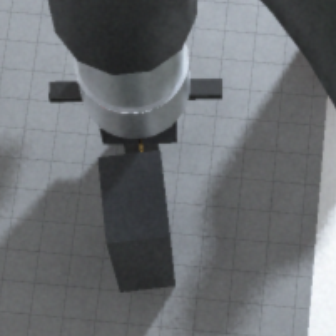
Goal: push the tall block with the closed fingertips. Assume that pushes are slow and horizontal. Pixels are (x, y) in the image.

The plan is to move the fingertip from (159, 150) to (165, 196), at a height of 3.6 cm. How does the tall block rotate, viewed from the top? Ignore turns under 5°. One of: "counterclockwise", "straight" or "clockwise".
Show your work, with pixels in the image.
In the image, it goes mostly down.
The center of mass is at (139, 225). Projected to the push's height, it's at (140, 232).
The push's line passes right of the center of mass.
Pushing down, right of the center of mass, turns it clockwise.
Answer: clockwise
